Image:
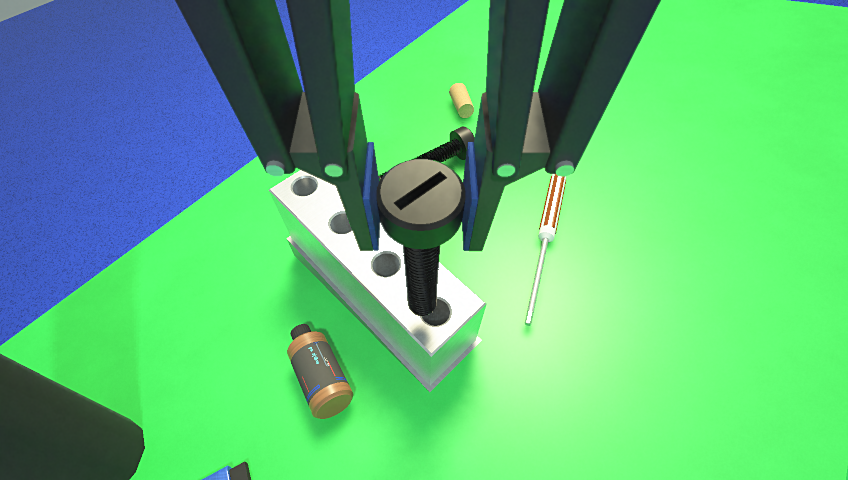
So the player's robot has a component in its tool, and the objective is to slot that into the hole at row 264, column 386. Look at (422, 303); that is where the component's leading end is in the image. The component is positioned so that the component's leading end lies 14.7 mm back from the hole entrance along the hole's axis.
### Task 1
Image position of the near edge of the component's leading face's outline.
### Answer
(423, 315)
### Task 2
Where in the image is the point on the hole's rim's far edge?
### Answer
(385, 252)
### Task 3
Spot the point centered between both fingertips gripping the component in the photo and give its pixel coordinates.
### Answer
(421, 224)
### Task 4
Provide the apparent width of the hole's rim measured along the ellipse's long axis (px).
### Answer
27 px
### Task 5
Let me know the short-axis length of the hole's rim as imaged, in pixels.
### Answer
23 px
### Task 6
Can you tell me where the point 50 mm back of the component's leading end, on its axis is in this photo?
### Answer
(421, 259)
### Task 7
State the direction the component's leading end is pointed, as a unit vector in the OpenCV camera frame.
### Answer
[0.00, 0.51, 0.86]
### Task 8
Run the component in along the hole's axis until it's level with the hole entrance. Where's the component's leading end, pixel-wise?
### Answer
(422, 314)
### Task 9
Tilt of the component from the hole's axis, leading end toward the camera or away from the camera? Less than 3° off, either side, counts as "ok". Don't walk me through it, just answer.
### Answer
ok
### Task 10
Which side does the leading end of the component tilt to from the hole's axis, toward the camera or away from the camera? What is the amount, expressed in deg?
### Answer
Away, 2°
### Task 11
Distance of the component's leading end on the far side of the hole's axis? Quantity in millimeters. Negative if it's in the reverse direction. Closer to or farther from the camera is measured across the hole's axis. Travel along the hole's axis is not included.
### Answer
-34.9
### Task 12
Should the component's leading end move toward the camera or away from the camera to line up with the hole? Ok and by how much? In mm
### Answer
Away, 34.9 mm
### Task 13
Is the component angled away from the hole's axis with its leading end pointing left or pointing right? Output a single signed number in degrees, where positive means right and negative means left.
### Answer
0
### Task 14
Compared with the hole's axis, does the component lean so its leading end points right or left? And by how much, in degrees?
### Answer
0°
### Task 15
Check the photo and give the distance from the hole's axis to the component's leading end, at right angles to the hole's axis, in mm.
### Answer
39.5 mm
